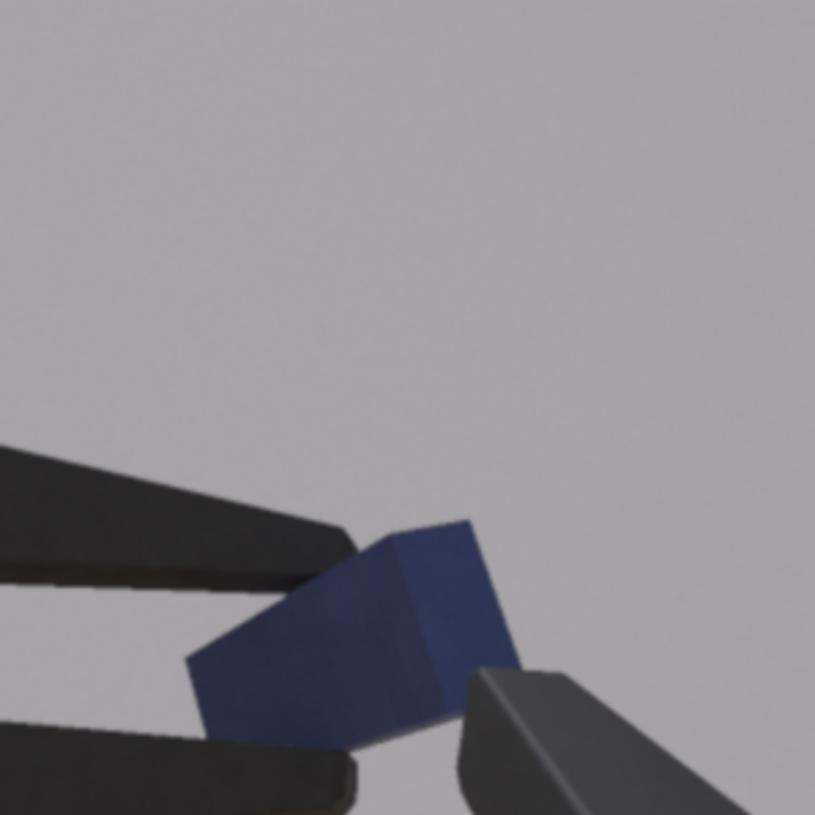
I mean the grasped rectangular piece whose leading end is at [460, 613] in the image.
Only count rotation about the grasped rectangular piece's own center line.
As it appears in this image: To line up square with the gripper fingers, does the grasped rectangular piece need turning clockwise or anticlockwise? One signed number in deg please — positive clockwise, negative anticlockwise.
20
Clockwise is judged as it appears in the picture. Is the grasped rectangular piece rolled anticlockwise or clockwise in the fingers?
anticlockwise
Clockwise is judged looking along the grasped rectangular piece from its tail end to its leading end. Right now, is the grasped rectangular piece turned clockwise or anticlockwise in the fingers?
clockwise
